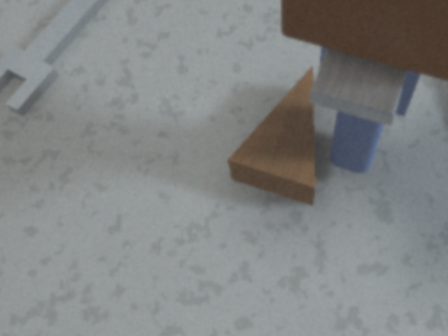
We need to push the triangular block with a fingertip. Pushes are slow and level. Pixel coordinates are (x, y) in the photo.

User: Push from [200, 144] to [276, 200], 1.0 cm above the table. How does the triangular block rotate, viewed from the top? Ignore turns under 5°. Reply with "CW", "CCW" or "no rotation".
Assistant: CCW

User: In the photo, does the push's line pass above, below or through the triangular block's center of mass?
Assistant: Below it

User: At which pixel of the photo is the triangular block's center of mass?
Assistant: [285, 146]

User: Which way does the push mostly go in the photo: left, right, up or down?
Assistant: right
